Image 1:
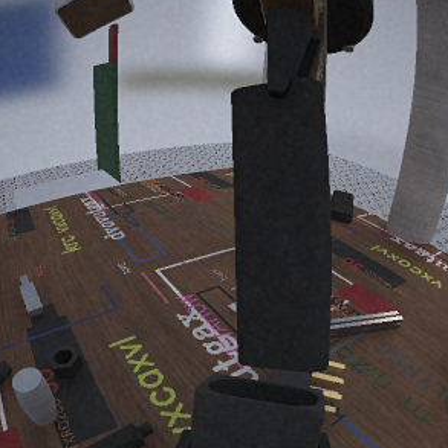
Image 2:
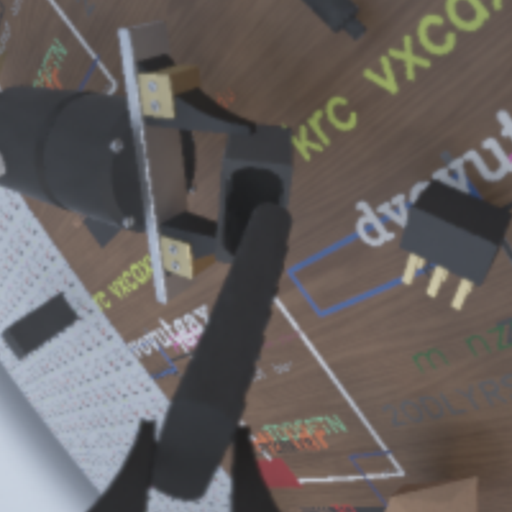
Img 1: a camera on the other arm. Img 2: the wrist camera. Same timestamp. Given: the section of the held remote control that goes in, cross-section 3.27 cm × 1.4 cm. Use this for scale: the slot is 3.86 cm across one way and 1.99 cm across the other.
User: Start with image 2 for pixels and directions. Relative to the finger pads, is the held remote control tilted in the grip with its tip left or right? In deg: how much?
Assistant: Right, 12°

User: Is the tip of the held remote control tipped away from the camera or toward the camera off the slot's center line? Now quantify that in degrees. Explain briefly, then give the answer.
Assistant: Tip at (263, 245)
50 mm back along its center line: (235, 328)
If it were straight, that would be at (253, 346)
The difference has a component of 14.8 px toward the camera
At about 2.66 px/mm, that's 14.8 / 2.66 = 5.6 mm
Its tail end leans asin(5.6 / 50) = 6° that way, so its tip points away from the camera
Answer: Away, 6°

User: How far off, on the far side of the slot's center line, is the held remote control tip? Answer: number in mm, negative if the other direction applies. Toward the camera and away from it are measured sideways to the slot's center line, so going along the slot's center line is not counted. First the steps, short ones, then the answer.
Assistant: Image 2: tip at (263, 245), slot at (252, 216)
Image 1: tip at (282, 363), slot at (263, 390)
Let g be the gap along the axis, d the offset away from image 2's camera, and s the offset to the right in image 2
s ≈ 5.0 mm
In image 2 it looks 9.5 mm out along the axis: 0.52 g + 0.85 d - 0.02 s = 9.5
In image 1 it looks 10.7 mm out along the axis: 0.95 g - 0.03 d + 0.31 s = 10.7
Solving: g = 9.8 mm, d = 5.3 mm
Answer: 5.3

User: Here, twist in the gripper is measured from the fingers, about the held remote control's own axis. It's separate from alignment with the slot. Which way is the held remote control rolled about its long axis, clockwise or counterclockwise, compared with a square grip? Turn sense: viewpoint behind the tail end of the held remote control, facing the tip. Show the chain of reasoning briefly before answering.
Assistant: Across its tip, its midline runs from (244, 239) to (283, 252)
Square in the fingers, that would run from (243, 242) to (283, 248)
So it's rolled about 11° clockwise
Answer: Clockwise

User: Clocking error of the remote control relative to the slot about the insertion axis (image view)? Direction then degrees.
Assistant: CW 10 deg

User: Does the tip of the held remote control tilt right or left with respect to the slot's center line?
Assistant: Right

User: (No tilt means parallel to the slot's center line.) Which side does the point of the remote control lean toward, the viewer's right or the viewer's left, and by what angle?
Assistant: The viewer's right, 7°

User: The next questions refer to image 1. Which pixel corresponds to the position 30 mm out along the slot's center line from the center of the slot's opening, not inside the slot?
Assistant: (274, 306)

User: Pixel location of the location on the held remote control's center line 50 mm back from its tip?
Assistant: (282, 220)

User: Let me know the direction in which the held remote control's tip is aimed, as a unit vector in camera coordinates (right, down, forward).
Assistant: [0.03, 0.99, 0.16]

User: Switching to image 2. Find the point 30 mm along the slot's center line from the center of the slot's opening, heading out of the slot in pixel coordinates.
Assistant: (246, 266)

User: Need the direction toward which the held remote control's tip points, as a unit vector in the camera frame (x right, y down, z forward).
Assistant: [0.32, -0.35, 0.88]

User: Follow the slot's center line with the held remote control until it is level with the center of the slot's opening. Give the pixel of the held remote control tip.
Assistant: (265, 230)

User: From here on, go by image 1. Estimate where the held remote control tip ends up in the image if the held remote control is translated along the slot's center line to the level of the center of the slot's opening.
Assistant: (279, 389)

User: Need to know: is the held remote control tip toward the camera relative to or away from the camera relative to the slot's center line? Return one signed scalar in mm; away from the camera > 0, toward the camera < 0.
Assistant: 4.6

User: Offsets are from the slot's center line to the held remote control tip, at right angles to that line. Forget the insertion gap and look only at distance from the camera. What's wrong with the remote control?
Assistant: Too far from the camera.
